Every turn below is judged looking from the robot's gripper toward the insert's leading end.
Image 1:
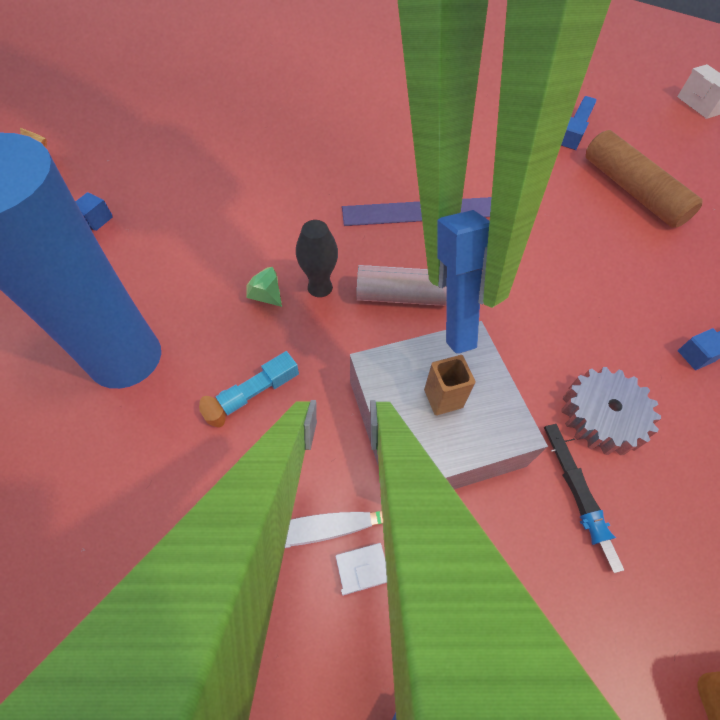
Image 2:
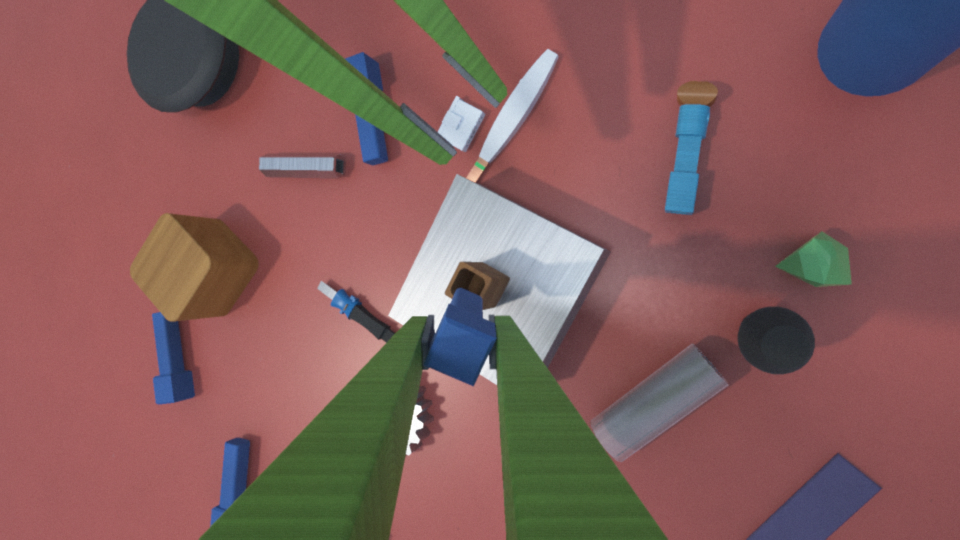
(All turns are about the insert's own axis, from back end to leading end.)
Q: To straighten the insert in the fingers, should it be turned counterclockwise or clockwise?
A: counterclockwise
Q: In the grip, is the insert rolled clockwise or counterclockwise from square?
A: clockwise
